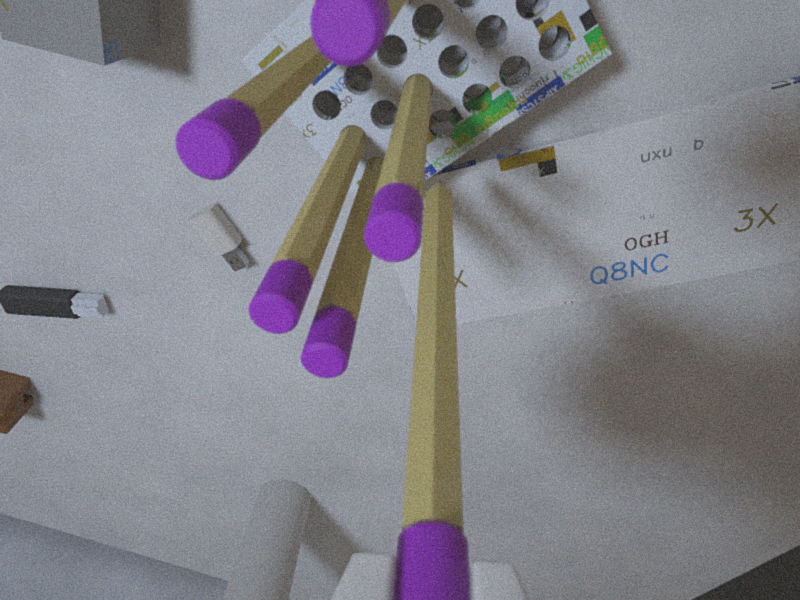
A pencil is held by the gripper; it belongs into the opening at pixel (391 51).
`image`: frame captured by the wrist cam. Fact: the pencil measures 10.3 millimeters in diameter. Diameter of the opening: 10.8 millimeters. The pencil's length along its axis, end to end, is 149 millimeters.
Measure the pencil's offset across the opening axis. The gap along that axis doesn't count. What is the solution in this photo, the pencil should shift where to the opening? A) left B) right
A
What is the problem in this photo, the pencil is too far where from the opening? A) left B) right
B
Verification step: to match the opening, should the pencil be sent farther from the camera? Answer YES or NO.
NO
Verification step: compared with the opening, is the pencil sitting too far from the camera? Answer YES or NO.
YES
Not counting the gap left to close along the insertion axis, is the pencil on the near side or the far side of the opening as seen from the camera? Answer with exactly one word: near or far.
far
